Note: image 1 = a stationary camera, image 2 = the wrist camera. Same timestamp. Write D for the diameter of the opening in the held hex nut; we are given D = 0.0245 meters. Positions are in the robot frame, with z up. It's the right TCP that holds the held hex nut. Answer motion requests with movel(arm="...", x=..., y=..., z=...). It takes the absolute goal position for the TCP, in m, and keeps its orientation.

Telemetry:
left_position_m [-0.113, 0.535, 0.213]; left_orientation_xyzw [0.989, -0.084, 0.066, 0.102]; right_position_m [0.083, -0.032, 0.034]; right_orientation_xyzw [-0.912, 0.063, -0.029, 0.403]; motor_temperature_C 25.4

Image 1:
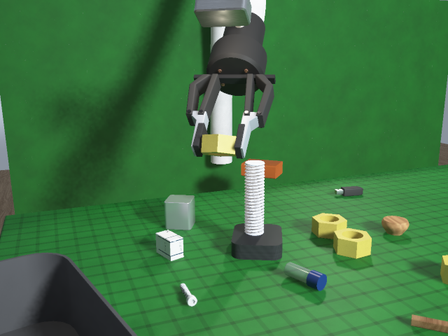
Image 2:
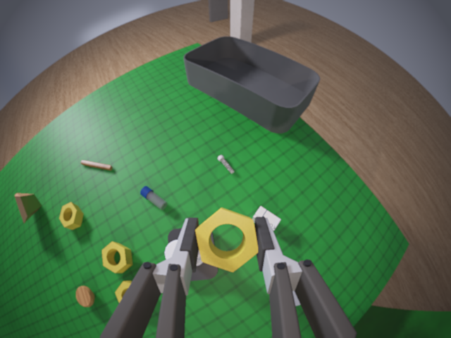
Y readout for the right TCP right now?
-0.032 m
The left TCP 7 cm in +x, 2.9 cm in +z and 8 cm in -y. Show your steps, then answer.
Now at [-0.113, 0.535, 0.213]
Move by [0.070, -0.080, 0.029]
x: -0.113 + 0.070 = -0.043
y: 0.535 - 0.080 = 0.455
z: 0.213 + 0.029 = 0.242
So: movel(arm="left", x=-0.043, y=0.455, z=0.242)
